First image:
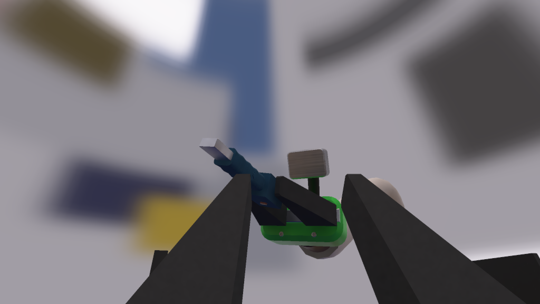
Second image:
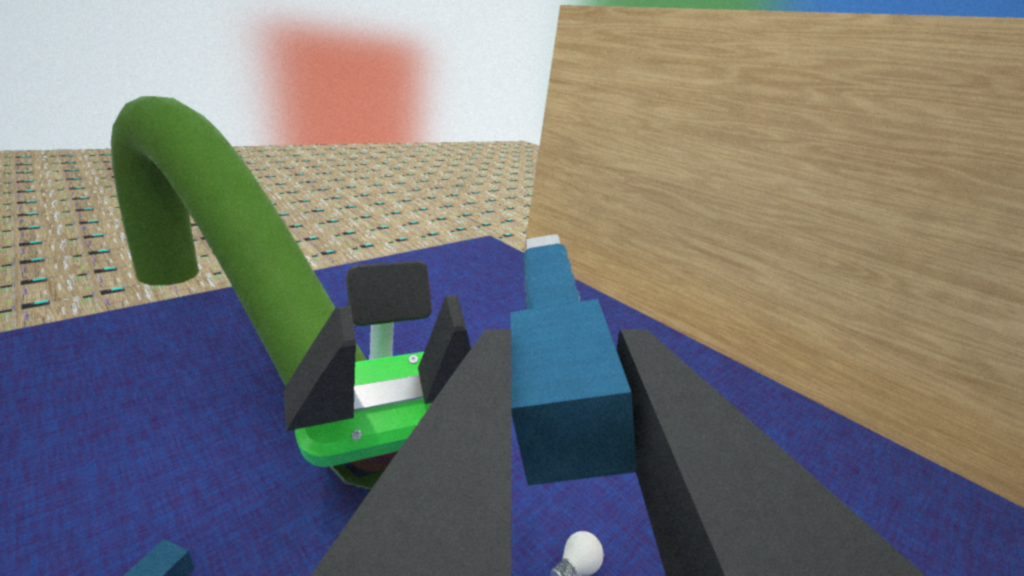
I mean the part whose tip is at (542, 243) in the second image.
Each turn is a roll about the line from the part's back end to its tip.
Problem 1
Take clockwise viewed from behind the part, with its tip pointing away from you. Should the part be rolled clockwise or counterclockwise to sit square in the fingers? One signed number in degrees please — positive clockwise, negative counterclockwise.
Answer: 10
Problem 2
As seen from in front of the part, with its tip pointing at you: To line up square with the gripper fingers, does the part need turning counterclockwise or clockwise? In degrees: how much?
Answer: 10° counterclockwise
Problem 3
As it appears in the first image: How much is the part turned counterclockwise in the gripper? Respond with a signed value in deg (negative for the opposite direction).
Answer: -10
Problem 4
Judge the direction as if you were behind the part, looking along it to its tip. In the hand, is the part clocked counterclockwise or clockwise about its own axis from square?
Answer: counterclockwise
